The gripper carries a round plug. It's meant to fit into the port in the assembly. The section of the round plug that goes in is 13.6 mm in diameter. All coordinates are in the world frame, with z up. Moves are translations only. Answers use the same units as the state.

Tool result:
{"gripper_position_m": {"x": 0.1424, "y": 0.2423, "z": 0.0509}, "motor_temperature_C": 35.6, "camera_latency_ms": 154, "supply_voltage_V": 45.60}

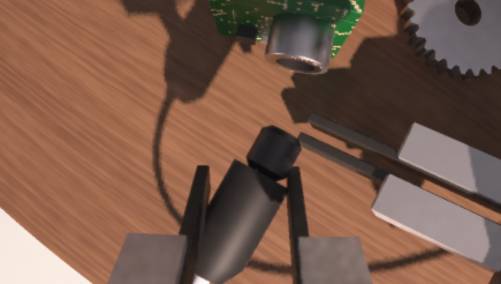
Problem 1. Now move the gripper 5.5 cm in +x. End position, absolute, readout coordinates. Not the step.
{"x": 0.1974, "y": 0.2423, "z": 0.0509}
